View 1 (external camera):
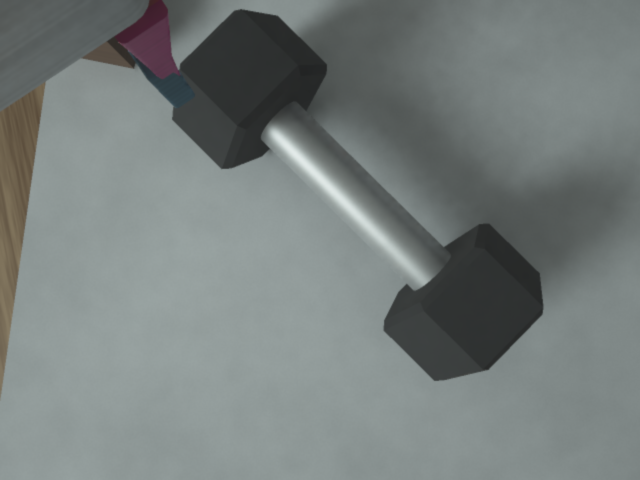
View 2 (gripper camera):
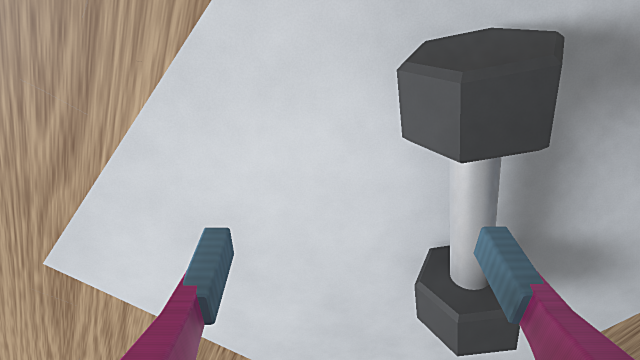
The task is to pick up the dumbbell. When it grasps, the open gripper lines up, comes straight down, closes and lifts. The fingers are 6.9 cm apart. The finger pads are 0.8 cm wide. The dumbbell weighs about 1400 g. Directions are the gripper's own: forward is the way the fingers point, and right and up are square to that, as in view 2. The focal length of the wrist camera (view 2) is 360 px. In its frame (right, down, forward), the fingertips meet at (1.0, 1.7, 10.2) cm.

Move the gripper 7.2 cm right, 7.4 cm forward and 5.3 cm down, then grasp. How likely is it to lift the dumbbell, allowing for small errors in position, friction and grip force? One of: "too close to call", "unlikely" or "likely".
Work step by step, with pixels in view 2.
Open fingertips: (407, 222) and (536, 222)
Their height above the table: 3.8 cm
Way in: clear.
The fingers overlap it by 0.4 cm from their tips.
They meet a corner or a slope.
That's too steep for friction to hold.
Answer: unlikely
